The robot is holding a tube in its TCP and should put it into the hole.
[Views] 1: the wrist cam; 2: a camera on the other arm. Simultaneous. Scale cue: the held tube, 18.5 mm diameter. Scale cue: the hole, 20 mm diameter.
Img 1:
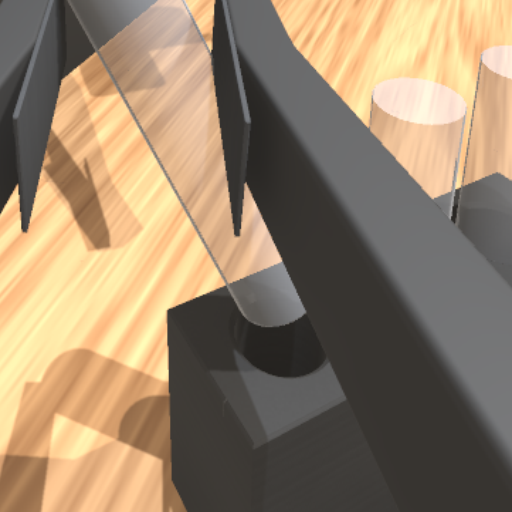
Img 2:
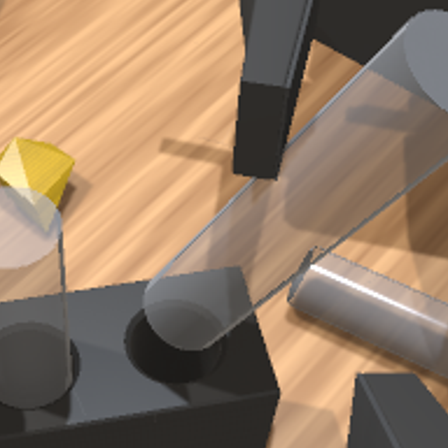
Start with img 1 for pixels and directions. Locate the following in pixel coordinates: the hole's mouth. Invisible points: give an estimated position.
(281, 330)

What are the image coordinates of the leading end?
(281, 291)

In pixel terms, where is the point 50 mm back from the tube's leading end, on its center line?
(177, 95)

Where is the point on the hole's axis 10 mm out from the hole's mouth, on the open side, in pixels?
(283, 294)

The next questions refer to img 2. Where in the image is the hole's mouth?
(175, 341)

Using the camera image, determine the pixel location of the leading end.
(181, 311)

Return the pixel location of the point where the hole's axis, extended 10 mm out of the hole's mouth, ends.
(178, 315)

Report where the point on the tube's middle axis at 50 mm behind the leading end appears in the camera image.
(315, 193)

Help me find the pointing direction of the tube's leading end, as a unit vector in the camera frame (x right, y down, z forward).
[-0.38, 0.35, 0.85]

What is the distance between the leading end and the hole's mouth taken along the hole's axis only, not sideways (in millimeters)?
11.2 mm

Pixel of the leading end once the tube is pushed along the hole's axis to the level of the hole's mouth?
(178, 340)

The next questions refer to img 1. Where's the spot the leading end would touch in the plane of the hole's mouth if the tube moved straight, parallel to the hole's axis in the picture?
(279, 332)

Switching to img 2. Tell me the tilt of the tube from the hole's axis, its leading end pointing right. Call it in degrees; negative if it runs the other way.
-24

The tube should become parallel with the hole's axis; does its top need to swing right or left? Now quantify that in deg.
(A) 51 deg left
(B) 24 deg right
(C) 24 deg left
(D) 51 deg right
C

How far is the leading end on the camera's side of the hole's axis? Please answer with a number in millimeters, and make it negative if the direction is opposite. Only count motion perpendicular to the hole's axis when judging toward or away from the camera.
-0.3

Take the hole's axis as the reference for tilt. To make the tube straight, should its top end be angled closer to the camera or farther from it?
It should be angled farther from the camera.

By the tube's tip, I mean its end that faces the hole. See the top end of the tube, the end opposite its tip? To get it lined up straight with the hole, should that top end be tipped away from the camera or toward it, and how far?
Away from the camera, 6 degrees.

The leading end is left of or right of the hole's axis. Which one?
Right

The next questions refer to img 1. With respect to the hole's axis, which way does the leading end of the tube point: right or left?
Right
